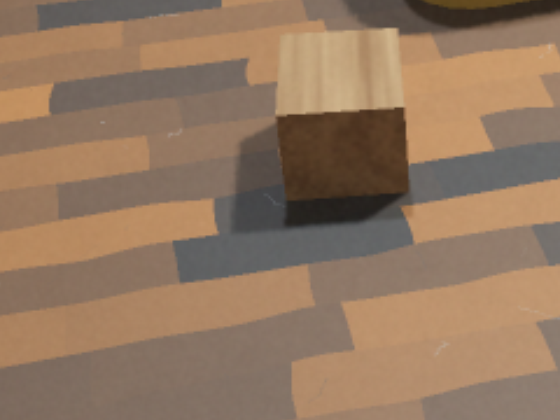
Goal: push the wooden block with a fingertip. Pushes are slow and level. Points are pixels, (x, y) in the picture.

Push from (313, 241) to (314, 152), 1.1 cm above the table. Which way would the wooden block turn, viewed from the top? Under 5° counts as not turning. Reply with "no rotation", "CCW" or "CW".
CW
